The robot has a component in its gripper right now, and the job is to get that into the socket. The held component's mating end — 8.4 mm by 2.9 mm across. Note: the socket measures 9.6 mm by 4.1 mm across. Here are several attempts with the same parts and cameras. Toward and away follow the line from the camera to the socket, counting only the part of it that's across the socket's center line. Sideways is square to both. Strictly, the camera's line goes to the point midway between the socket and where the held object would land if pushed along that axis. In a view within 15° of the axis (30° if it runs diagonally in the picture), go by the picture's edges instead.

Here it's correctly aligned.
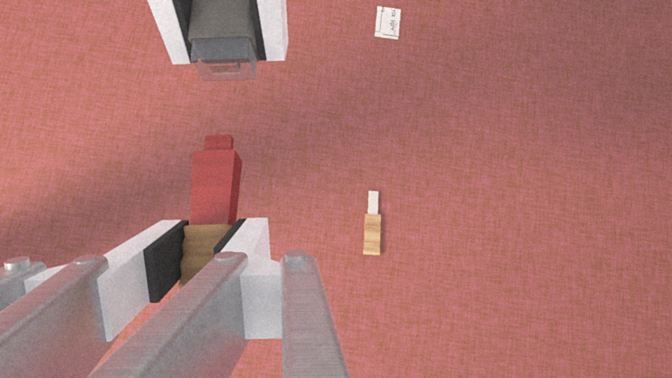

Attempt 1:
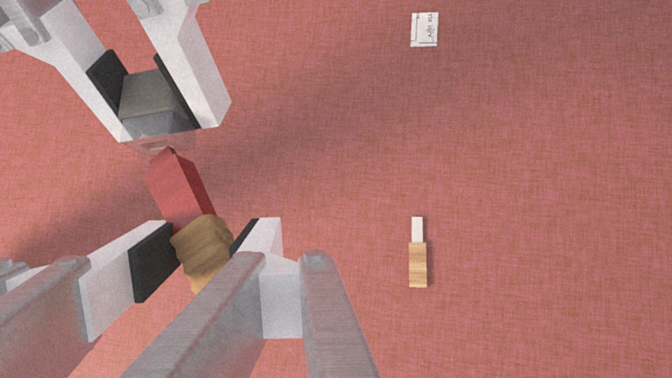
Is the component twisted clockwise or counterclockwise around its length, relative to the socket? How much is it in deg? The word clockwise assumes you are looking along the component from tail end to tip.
counterclockwise, 2°
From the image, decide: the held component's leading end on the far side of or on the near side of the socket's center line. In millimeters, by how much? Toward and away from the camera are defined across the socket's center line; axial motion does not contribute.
far side, 1 mm
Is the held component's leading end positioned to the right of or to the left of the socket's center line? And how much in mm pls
right, 1 mm

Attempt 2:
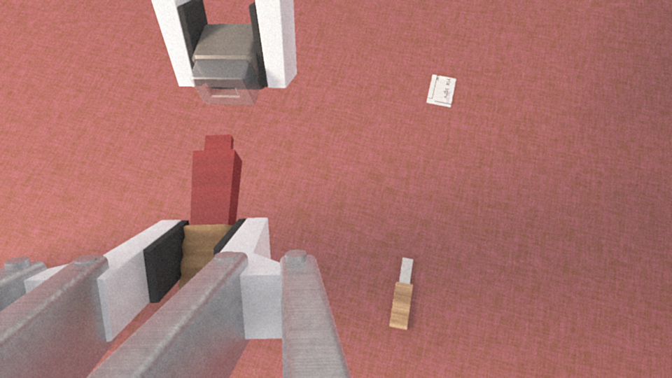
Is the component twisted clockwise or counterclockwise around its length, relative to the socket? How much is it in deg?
clockwise, 7°
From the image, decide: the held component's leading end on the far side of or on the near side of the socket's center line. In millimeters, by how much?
far side, 1 mm
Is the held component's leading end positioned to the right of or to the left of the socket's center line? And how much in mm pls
right, 3 mm

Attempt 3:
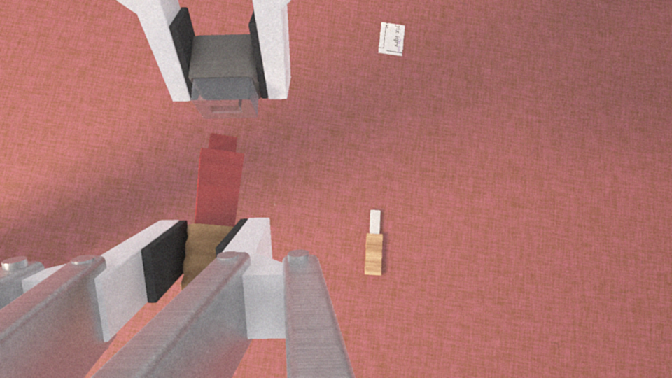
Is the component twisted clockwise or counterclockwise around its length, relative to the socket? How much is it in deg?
clockwise, 22°
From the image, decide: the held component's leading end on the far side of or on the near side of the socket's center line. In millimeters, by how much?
near side, 2 mm
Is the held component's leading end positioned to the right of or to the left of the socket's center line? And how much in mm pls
0 mm

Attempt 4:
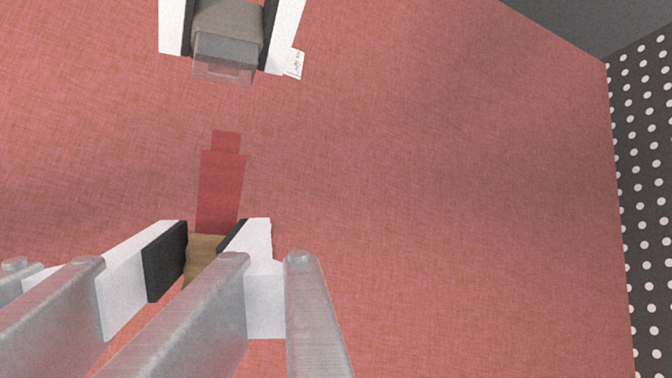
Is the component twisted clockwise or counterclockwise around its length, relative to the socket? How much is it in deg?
counterclockwise, 6°
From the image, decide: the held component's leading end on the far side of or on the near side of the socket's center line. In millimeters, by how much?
0 mm
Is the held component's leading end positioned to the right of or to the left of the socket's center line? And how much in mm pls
right, 2 mm

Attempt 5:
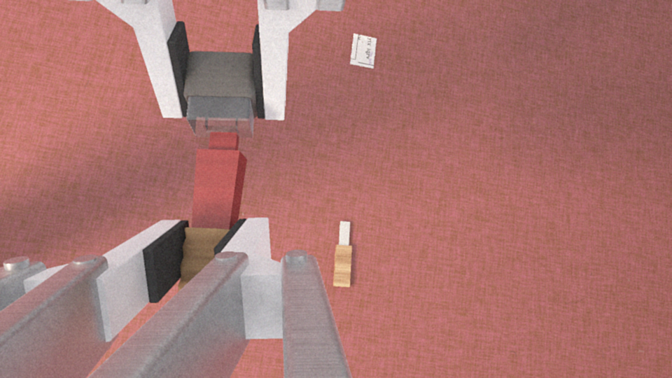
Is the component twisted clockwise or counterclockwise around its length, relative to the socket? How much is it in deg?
counterclockwise, 6°
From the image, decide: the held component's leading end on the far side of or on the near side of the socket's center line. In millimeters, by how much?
near side, 3 mm
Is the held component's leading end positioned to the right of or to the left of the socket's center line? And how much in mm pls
right, 1 mm

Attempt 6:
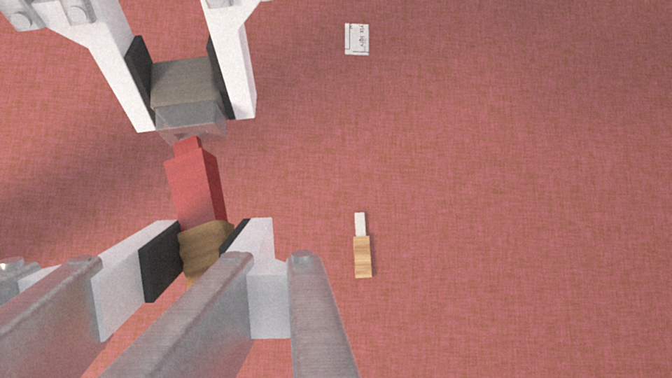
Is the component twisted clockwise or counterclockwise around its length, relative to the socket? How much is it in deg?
counterclockwise, 11°
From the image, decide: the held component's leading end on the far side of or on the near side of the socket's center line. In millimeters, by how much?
0 mm
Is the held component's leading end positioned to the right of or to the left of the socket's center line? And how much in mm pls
left, 2 mm

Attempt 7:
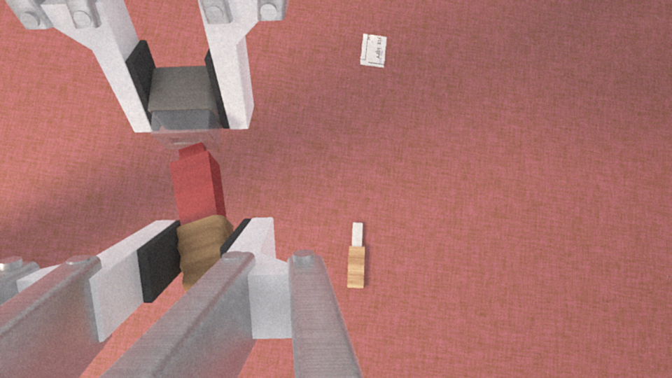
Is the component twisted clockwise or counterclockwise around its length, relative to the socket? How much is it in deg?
counterclockwise, 5°
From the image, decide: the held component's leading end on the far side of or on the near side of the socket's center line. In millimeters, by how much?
0 mm
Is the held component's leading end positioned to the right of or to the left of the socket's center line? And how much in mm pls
right, 2 mm
